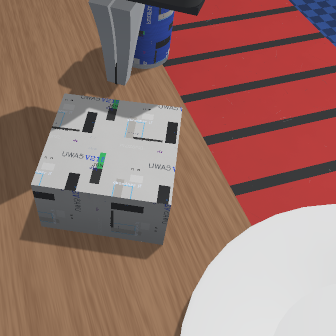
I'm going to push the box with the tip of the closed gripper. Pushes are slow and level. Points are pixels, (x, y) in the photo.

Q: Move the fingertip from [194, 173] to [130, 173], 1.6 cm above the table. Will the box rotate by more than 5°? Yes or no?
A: No
